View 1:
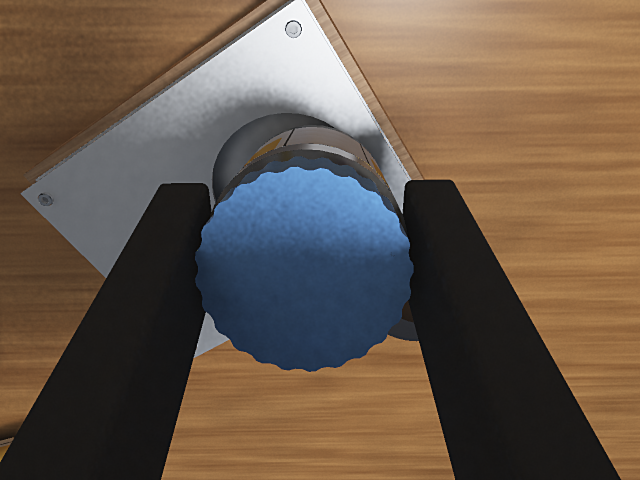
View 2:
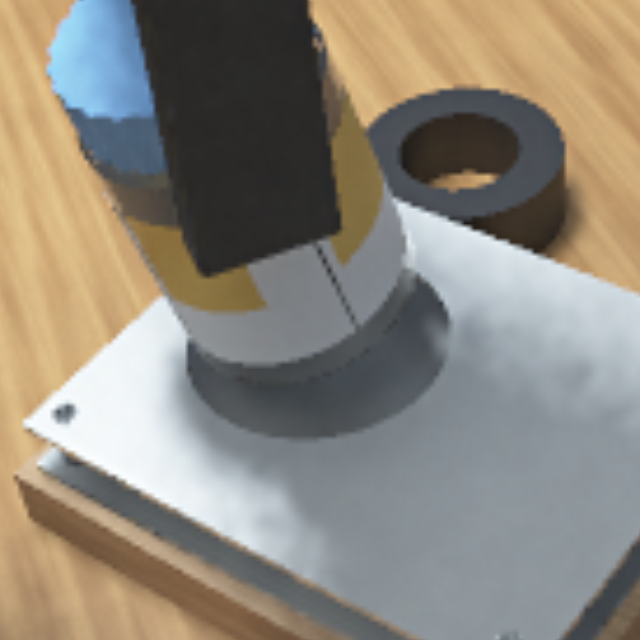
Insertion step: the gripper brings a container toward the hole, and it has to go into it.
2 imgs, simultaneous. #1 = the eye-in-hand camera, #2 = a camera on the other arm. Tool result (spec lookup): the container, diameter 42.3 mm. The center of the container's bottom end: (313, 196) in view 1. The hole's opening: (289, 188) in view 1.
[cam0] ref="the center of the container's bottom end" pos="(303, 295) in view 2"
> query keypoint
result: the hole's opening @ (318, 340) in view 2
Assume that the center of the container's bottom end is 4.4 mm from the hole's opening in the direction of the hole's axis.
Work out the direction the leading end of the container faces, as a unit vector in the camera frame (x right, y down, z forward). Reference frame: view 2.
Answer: [0.29, 0.65, 0.70]
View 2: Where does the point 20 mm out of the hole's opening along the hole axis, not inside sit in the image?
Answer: (303, 254)
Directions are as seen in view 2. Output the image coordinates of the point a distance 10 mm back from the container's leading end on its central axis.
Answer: (285, 259)
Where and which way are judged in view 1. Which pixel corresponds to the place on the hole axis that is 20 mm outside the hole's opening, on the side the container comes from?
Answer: (286, 219)
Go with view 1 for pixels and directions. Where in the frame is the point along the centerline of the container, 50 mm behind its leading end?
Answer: (306, 248)
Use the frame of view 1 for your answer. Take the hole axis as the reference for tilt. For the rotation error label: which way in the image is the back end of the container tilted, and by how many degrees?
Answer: Left, 2°
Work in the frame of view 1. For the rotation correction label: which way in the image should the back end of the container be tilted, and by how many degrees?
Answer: Right, 2°
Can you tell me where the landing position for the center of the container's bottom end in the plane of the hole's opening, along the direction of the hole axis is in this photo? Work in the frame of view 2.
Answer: (306, 313)
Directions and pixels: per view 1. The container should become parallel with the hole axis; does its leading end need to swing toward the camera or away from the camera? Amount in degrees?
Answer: toward, 13 deg
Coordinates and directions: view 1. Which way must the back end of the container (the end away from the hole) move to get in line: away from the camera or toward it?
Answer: Away from the camera
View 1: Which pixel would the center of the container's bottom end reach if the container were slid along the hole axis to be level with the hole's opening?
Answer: (313, 189)
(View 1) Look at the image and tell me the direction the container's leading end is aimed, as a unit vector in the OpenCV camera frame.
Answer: [0.02, -0.30, 0.95]
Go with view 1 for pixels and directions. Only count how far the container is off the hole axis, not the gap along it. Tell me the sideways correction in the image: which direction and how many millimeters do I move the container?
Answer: Left, 7.3 mm
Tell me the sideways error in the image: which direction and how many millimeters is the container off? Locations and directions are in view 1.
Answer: Right, 7.3 mm
